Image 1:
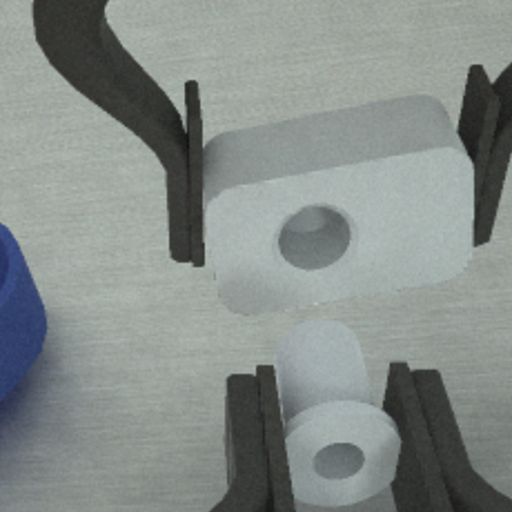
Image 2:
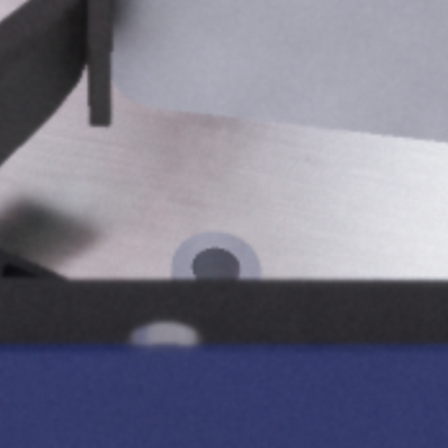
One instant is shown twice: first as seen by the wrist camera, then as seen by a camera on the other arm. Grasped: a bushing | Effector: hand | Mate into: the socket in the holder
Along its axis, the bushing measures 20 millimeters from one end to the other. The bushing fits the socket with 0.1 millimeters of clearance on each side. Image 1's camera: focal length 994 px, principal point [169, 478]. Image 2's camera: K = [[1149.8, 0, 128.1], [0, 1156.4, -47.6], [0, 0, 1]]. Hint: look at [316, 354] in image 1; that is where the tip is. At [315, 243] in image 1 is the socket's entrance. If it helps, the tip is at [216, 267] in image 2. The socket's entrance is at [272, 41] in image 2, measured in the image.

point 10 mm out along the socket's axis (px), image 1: [323, 279]
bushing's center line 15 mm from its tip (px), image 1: [332, 433]
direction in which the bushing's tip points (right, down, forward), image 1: [-0.02, -0.70, 0.71]
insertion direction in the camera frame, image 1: [-0.02, -0.70, 0.71]
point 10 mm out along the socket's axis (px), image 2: [263, 107]
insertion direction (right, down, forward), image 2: [0.01, -0.78, -0.62]
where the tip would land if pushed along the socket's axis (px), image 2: [236, 69]
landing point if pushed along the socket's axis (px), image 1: [289, 220]

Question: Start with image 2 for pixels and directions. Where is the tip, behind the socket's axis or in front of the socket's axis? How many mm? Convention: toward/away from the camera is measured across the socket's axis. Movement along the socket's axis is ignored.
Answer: in front, 4.8 mm

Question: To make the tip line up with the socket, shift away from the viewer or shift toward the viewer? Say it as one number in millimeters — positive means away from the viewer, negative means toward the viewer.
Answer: 4.8

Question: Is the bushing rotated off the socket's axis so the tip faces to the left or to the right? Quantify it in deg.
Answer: 0.0°
